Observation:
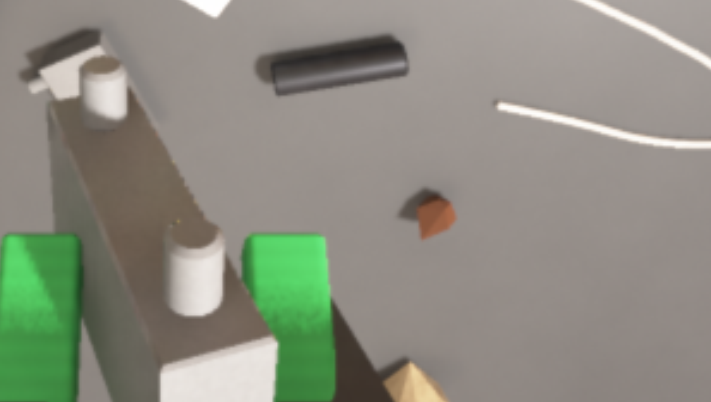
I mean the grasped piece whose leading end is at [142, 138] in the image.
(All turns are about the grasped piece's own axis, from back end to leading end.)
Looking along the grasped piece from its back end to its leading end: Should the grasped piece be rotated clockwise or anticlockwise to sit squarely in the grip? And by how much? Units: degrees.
18.8° anticlockwise

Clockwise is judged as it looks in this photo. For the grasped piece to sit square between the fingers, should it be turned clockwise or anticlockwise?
clockwise

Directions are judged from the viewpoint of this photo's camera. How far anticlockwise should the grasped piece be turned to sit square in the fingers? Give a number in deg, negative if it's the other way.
-18.8

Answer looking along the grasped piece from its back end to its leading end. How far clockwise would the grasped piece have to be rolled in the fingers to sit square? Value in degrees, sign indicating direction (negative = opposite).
-18.8
